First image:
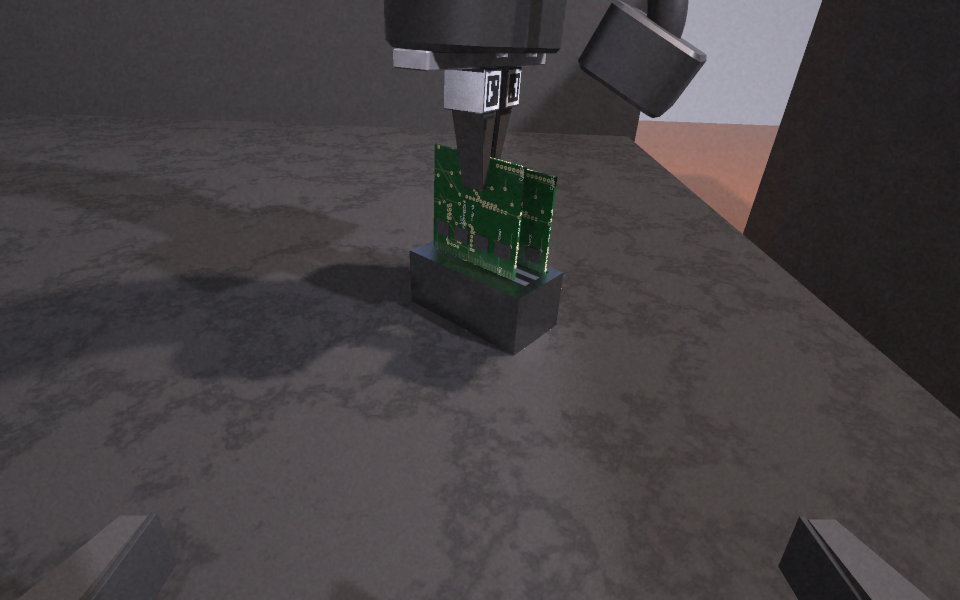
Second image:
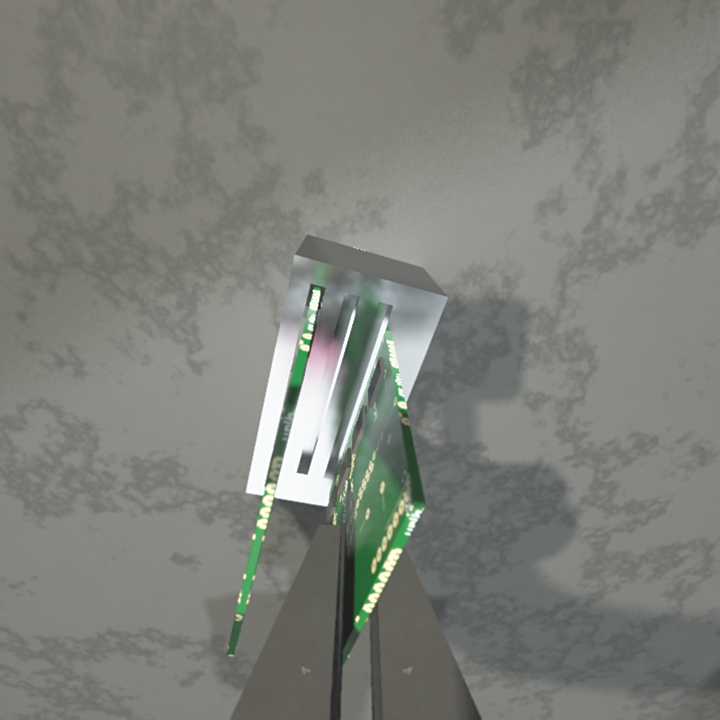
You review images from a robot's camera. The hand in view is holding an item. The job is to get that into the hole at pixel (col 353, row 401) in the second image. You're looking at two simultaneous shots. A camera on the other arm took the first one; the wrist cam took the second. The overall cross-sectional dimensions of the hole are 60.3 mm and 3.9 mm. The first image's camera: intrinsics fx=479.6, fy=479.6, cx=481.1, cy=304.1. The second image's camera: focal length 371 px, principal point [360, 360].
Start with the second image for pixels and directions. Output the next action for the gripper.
Swing the item's back end 2 degrees right, pivoting on its leading end. Move the item 5.9 mm toward the camera. Then guide it straight in.
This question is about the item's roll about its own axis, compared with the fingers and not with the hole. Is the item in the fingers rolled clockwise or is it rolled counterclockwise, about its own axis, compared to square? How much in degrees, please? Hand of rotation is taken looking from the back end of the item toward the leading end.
clockwise, 16 degrees
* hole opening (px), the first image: [482, 265]
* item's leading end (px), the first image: [471, 262]
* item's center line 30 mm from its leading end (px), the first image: [474, 208]
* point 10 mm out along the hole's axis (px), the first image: [482, 248]
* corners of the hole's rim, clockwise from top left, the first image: [439, 249], [444, 247], [529, 283], [525, 285]
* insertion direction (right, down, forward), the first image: [-0.04, 0.86, 0.52]
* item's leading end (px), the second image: [356, 420]
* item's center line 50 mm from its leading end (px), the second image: [354, 592]
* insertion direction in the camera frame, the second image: [-0.04, -0.45, 0.89]
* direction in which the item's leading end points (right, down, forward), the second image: [0.00, -0.44, 0.90]
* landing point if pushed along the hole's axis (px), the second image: [356, 418]
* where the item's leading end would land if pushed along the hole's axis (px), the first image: [471, 263]
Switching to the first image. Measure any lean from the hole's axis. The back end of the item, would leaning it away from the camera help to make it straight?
No
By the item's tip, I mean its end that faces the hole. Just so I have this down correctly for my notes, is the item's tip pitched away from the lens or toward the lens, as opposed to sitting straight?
Toward
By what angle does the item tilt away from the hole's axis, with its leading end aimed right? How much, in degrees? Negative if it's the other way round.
-1
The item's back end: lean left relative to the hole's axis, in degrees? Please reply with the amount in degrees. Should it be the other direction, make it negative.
-1
